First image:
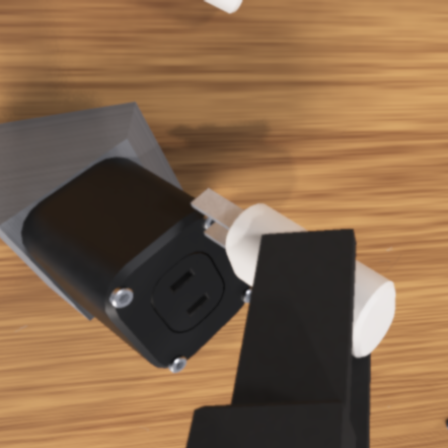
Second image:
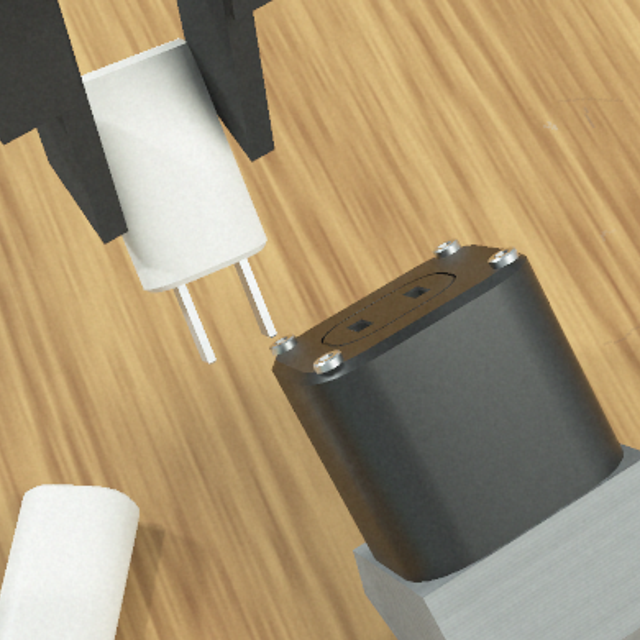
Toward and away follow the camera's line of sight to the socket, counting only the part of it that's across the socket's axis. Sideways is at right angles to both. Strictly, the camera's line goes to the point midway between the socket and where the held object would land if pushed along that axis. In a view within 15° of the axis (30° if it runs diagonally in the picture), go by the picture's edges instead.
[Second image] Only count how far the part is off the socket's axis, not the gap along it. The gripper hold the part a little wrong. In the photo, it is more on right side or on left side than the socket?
Left side
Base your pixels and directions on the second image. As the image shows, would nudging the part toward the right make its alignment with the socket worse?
No
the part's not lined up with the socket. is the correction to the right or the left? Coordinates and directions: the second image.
to the right
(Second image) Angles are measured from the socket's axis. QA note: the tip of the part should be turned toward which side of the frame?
Right
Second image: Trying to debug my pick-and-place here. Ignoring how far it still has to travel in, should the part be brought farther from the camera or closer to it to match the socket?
Closer
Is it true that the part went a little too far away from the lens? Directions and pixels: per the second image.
Yes
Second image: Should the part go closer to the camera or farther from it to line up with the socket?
Closer
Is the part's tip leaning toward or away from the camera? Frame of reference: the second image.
It's leaning toward the camera.
